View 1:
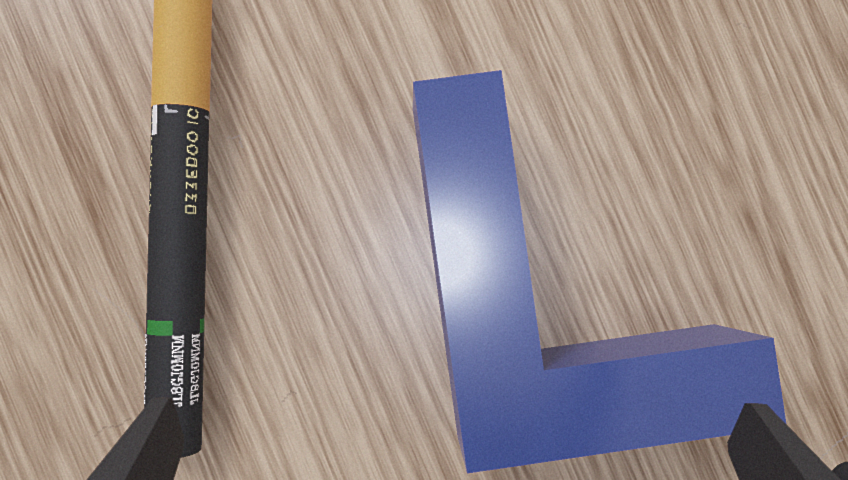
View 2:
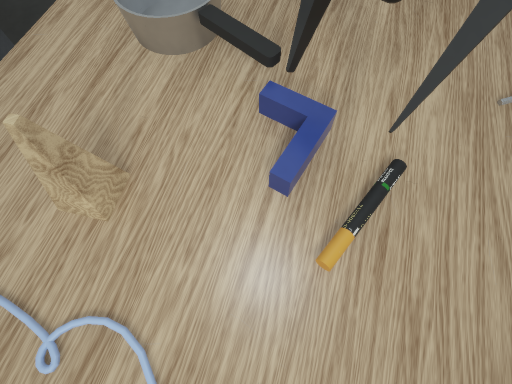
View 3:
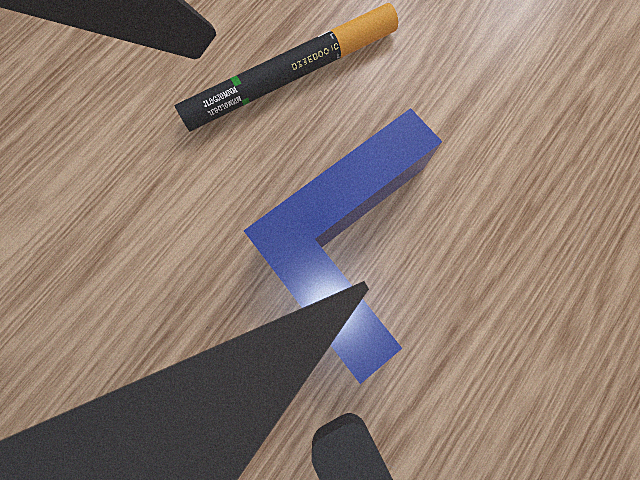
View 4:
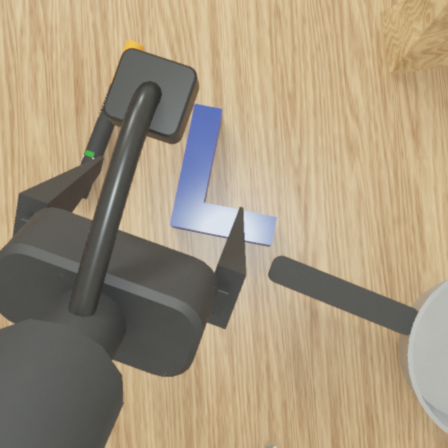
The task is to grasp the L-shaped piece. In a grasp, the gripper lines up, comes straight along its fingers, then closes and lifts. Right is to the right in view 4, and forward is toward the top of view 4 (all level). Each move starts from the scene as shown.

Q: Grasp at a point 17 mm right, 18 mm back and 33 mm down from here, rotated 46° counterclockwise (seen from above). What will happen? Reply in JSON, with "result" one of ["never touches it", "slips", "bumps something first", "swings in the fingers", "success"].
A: {"result": "never touches it"}

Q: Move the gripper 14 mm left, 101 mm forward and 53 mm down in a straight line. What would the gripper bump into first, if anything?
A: The L-shaped piece

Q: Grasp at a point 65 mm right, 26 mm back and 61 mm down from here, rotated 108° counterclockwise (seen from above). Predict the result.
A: A finger hits the pan on the way in.

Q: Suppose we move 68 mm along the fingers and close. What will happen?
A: It's held firmly, and lifts cleanly.

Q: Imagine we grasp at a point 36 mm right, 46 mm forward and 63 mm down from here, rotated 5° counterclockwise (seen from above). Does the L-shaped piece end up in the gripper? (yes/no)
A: yes

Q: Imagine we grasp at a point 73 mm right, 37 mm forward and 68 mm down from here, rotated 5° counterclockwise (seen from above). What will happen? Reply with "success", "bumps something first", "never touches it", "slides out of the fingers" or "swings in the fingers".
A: bumps something first

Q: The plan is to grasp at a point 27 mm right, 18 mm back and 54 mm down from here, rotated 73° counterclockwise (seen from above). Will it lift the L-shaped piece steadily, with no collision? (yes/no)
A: yes

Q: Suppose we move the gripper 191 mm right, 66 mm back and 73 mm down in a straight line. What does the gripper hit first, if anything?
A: The pan

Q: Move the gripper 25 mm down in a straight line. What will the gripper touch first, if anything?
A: Nothing

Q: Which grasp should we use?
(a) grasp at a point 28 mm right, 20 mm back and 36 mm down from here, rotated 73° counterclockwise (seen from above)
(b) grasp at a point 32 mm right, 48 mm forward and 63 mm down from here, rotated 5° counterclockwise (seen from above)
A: (b)

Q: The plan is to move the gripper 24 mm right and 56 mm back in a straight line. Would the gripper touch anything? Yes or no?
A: No

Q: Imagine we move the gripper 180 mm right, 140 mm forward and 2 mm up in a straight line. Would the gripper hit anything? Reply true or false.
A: false

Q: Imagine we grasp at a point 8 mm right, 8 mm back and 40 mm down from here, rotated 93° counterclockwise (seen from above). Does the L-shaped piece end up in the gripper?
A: No.
